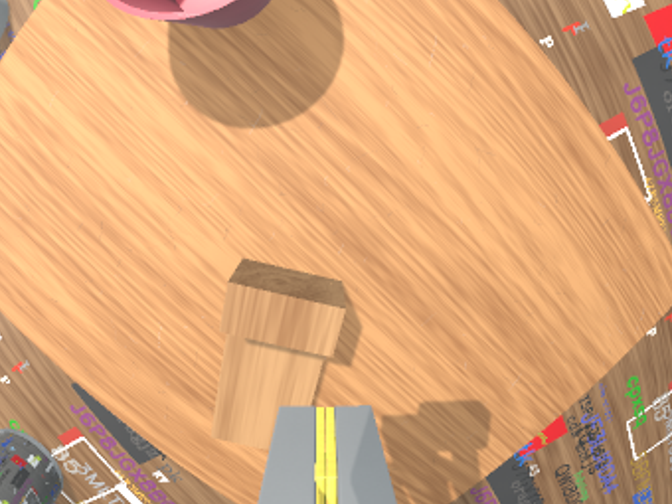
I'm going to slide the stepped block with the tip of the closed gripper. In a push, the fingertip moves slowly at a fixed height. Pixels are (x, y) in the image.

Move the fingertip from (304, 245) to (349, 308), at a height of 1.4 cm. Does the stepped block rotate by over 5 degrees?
Yes.
